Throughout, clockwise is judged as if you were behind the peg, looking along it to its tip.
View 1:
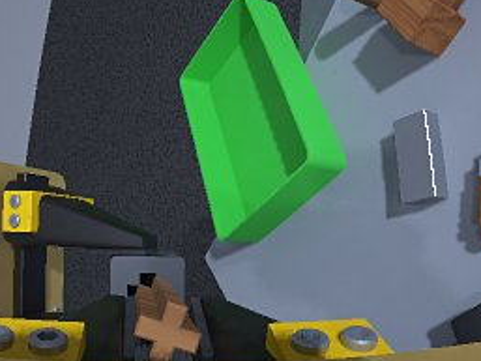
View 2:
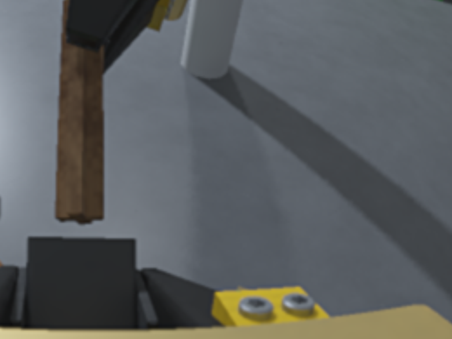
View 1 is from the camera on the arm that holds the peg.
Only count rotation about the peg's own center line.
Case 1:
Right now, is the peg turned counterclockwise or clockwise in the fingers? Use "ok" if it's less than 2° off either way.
clockwise

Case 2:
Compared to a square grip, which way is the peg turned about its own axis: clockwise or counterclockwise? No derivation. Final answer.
clockwise
